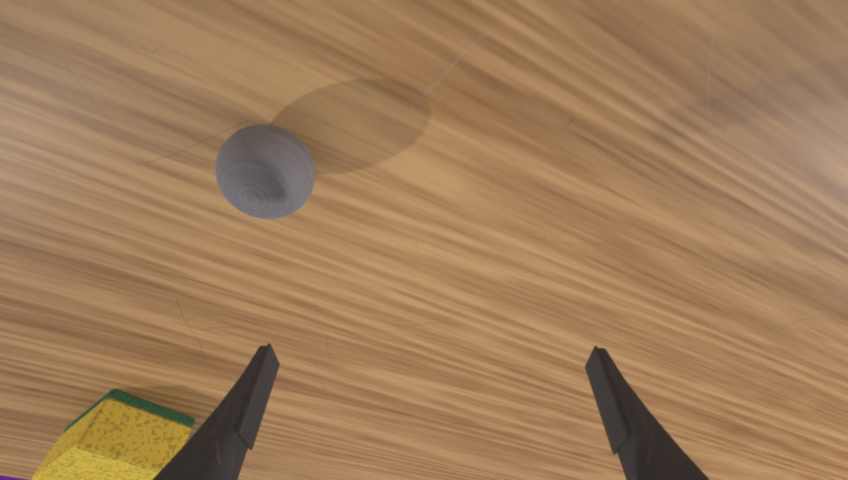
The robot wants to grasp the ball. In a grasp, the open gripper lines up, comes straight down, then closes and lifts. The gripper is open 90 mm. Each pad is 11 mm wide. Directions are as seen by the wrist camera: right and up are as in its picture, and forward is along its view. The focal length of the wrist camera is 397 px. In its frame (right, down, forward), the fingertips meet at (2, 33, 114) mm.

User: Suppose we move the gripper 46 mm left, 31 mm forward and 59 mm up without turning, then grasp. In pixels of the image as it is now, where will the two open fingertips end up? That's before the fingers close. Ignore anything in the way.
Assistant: (182, 169) and (427, 169)

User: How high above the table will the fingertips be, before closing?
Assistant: 12 mm

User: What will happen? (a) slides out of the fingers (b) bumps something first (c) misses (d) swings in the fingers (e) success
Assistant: e
